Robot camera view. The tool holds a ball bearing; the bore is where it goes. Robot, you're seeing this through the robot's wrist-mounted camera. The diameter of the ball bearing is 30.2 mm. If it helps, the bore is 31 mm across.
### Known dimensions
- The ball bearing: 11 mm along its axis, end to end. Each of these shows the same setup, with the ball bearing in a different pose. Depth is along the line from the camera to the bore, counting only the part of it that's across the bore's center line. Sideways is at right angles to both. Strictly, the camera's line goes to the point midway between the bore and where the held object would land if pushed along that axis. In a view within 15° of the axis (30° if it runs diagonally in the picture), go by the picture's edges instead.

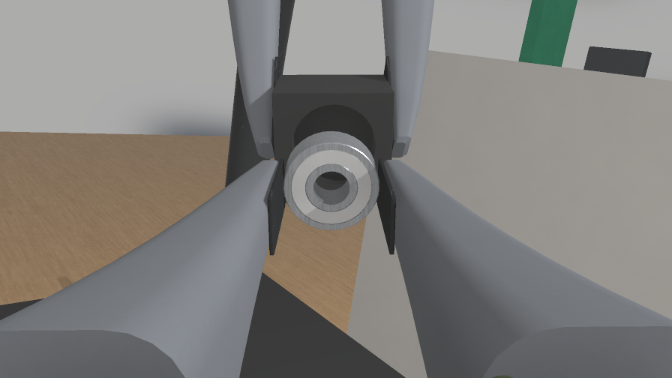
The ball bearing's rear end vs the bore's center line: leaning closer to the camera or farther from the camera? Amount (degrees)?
3° farther

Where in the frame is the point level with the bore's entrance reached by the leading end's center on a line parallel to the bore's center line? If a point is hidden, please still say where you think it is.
(330, 152)

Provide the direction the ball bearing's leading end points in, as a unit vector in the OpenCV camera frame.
[-0.03, -0.41, 0.91]

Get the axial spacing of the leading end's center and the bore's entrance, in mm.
24.8

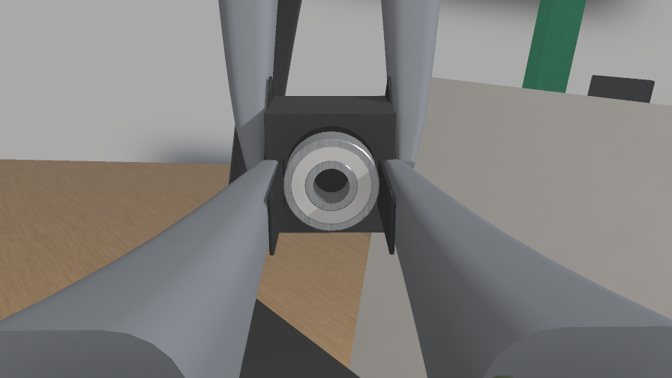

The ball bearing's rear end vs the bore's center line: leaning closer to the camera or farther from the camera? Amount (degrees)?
0°

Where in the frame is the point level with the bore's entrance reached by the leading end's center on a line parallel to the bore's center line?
(331, 170)

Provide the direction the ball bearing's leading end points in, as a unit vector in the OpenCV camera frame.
[-0.01, -0.31, 0.95]

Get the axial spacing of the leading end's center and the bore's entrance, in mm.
6.5

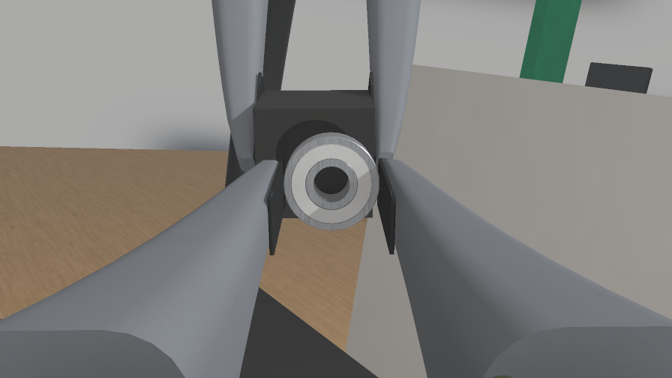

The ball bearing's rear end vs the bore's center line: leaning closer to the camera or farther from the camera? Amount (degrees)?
7° closer

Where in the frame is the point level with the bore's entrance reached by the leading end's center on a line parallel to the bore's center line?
(330, 158)

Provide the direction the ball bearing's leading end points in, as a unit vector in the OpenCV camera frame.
[-0.03, -0.21, 0.98]

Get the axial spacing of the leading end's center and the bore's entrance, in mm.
22.4

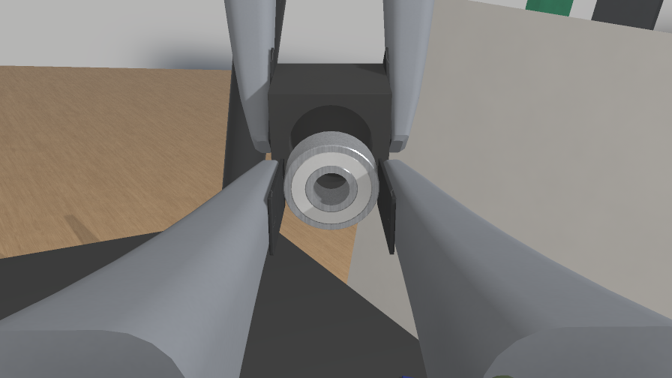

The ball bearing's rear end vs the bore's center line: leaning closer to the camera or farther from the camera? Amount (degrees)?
0°

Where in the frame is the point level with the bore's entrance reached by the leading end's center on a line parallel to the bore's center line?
(330, 145)

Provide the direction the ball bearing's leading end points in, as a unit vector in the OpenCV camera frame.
[-0.01, -0.47, 0.89]

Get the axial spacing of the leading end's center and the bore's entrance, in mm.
24.0

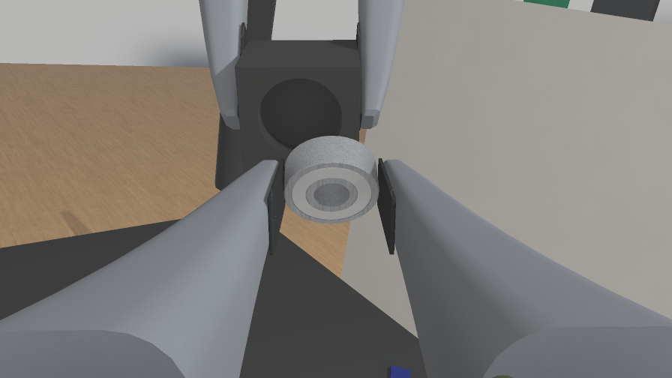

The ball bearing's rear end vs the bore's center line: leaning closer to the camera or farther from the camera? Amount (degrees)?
21° farther

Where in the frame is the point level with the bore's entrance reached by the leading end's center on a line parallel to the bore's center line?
(330, 137)

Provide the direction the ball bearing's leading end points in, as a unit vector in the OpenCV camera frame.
[-0.03, -0.75, 0.66]

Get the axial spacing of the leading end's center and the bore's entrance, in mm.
27.1

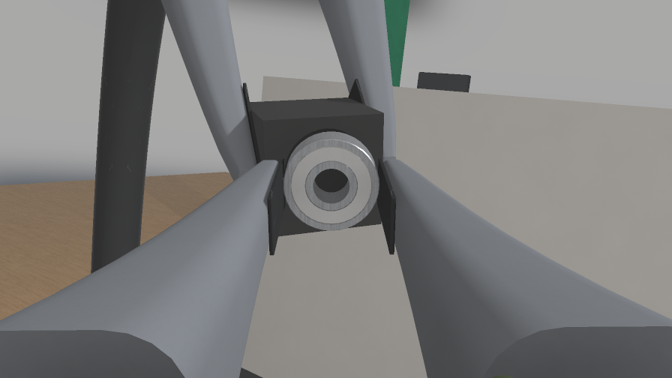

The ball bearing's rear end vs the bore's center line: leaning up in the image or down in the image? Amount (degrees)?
0°

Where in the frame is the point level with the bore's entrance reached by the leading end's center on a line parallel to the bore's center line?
(319, 165)

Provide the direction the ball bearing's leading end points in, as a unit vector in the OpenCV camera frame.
[-0.01, -0.31, 0.95]

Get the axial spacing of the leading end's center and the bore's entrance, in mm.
13.9

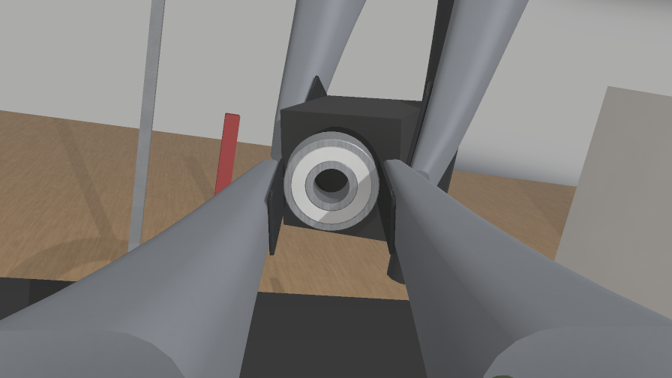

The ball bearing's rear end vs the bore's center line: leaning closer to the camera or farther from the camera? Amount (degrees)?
20° closer

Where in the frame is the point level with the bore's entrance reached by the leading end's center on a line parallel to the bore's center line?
(338, 171)

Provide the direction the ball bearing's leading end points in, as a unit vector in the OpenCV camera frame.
[-0.01, -0.31, 0.95]

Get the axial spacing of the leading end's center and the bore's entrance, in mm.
6.4

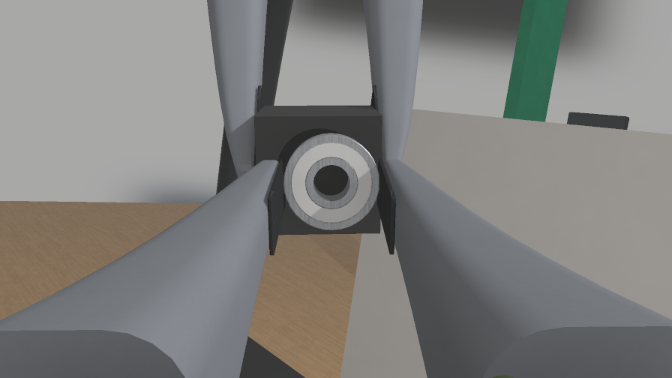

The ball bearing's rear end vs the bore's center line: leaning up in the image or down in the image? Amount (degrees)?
5° up

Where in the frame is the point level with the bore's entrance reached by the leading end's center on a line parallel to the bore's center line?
(329, 171)

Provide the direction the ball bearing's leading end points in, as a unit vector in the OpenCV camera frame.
[-0.03, -0.15, 0.99]

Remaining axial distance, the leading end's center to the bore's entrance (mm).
Hard to tell when looking along the axis: probably 8 to 28 mm. A side view would help.
